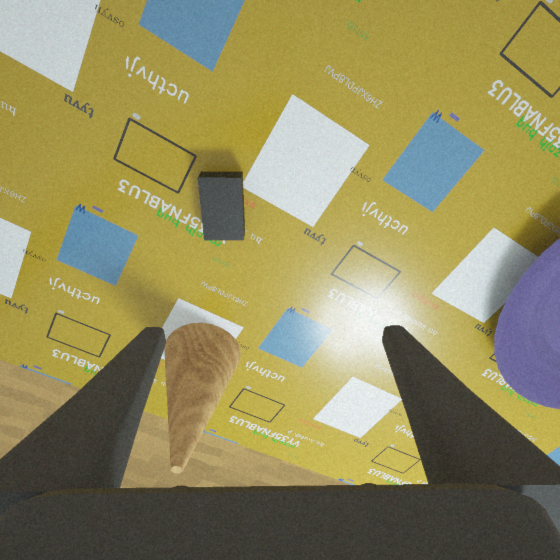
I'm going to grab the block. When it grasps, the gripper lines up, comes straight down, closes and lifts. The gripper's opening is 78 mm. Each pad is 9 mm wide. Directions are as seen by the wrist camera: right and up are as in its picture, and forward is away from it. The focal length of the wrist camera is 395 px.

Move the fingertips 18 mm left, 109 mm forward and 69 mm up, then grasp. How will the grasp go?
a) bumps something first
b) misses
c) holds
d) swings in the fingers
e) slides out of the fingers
c
